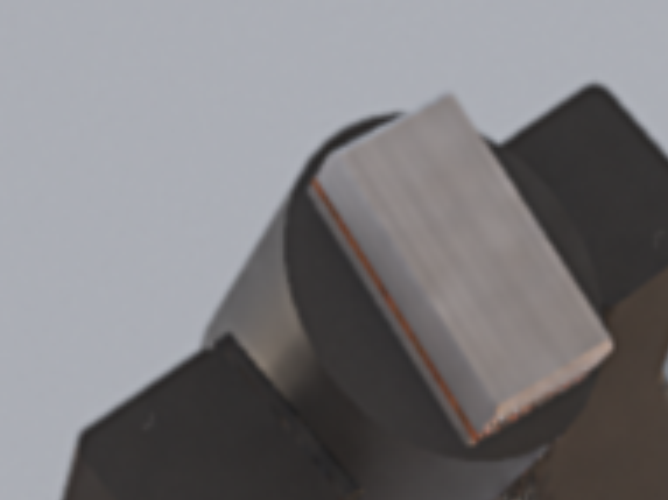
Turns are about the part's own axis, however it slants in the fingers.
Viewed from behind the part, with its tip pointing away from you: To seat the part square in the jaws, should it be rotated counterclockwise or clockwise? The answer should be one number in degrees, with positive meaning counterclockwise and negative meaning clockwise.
-5
